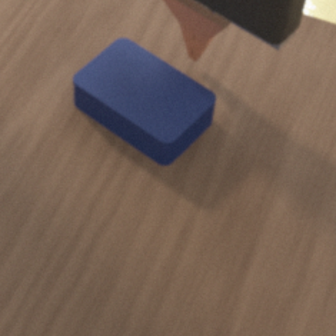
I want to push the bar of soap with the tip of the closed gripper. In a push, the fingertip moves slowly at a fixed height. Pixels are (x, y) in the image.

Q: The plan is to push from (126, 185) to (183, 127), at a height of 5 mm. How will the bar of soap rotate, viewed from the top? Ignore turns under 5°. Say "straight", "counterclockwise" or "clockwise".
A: counterclockwise
